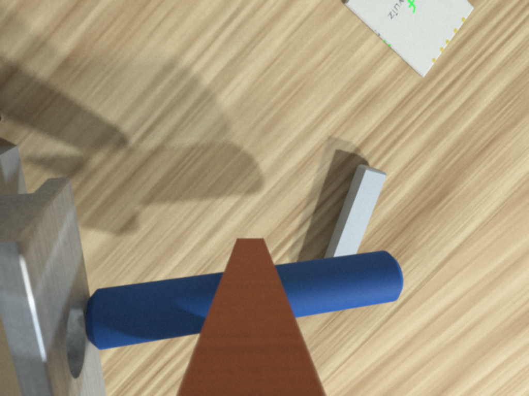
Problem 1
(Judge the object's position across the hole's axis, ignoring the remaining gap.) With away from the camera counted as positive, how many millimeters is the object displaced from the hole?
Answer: 12.3 mm

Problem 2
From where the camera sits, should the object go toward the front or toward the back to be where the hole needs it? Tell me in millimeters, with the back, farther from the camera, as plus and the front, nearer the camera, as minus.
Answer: -12.3 mm

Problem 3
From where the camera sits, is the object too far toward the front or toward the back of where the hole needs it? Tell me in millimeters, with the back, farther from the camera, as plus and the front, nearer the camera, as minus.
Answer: +12.3 mm

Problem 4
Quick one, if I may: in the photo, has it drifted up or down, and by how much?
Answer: Up, 3.6 mm

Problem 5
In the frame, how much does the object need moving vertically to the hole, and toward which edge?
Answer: 3.6 mm, toward the bottom edge

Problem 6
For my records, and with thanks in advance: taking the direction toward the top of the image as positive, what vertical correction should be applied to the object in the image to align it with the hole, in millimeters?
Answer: -3.6 mm
